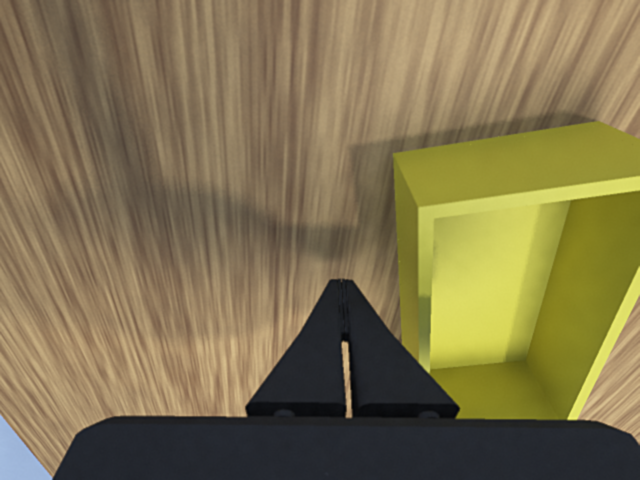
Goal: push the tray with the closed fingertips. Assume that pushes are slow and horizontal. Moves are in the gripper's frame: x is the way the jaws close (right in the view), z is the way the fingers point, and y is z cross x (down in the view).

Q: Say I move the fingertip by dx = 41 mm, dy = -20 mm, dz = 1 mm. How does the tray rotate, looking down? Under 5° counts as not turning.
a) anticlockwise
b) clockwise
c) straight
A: b

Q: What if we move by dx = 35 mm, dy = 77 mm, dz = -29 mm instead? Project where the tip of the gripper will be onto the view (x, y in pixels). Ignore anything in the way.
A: [409, 442]
